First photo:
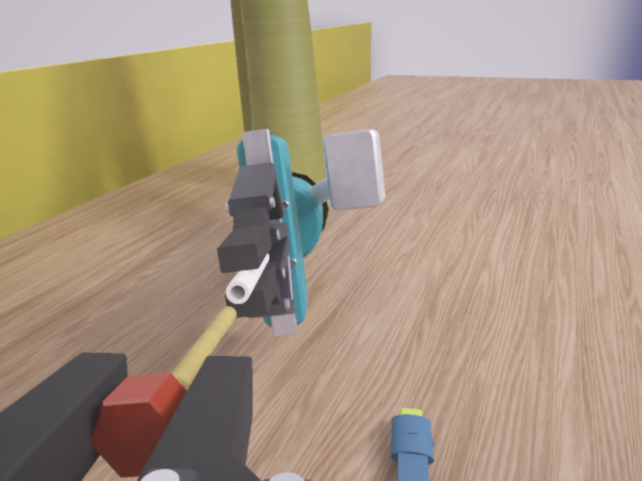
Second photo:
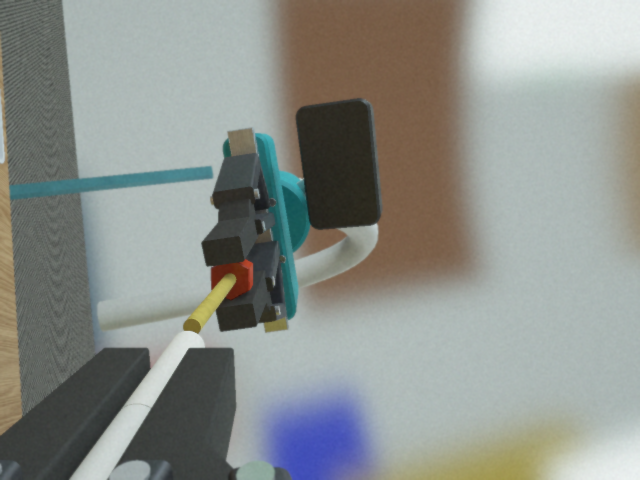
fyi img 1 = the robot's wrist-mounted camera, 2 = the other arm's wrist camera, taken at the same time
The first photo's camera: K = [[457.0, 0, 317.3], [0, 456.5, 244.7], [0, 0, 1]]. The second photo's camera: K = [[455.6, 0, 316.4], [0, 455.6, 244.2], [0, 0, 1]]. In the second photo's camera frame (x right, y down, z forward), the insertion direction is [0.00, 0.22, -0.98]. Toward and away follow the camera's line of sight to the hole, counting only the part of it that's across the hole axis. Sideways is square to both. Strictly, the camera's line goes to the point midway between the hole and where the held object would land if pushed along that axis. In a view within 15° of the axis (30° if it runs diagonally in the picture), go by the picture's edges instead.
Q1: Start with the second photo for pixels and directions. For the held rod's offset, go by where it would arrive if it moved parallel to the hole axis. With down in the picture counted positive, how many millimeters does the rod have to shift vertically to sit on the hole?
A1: -0.8 mm

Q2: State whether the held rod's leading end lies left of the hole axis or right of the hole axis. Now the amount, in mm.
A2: 2.8 mm left

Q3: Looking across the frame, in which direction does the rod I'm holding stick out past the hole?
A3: To the left.

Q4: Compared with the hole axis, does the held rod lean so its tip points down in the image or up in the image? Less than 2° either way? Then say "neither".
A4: up

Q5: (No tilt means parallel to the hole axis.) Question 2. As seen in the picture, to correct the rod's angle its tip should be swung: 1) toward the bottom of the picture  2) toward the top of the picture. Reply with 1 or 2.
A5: 1
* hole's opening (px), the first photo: [237, 292]
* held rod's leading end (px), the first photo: [228, 314]
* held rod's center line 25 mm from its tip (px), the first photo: [203, 347]
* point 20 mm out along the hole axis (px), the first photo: [225, 312]
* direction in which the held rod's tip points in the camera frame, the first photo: [0.07, -0.20, 0.98]
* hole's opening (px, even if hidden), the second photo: [188, 346]
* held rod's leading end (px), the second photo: [191, 327]
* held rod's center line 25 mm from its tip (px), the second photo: [212, 301]
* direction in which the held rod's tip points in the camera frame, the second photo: [0.00, 0.17, -0.99]
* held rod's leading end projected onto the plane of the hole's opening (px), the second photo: [176, 349]
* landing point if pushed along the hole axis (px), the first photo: [236, 300]

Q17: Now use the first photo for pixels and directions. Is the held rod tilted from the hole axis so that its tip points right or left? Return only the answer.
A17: right

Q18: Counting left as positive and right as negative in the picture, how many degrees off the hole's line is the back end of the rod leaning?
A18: 2°
